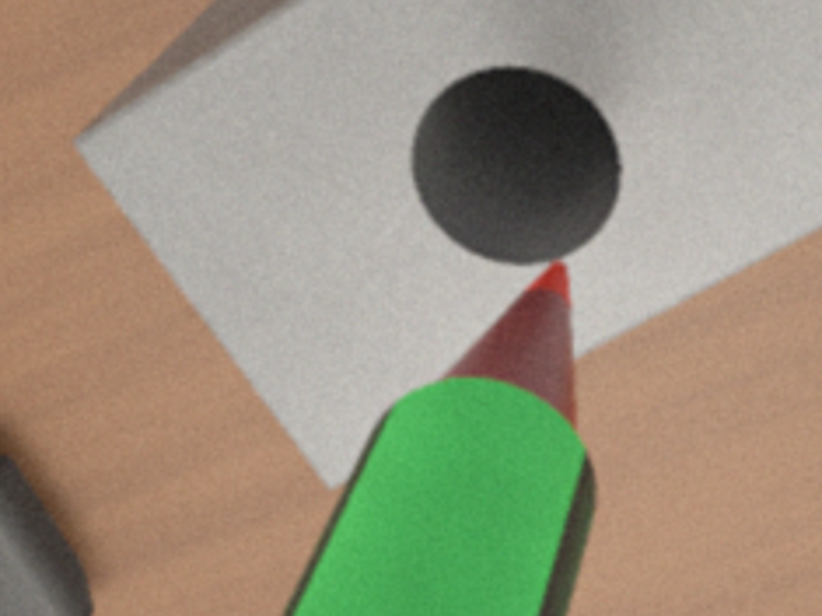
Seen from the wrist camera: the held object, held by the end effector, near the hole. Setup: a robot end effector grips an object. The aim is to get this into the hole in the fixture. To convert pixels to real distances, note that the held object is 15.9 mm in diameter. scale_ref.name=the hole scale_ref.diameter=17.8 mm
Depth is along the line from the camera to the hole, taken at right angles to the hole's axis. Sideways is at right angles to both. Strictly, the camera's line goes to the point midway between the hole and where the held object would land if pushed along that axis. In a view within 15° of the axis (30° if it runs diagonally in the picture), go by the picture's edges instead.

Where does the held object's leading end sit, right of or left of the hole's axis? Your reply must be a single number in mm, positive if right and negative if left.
6.5
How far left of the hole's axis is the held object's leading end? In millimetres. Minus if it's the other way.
-6.5
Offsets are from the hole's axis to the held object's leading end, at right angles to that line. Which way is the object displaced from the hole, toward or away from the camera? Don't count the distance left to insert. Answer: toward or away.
away
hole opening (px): (515, 167)
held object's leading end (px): (558, 269)
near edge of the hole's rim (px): (553, 74)
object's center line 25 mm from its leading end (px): (505, 411)
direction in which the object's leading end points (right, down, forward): [0.19, -0.39, 0.90]
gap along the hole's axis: 7.4 mm
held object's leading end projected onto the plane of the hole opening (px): (572, 234)
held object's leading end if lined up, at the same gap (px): (499, 200)
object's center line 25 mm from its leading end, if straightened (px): (505, 411)
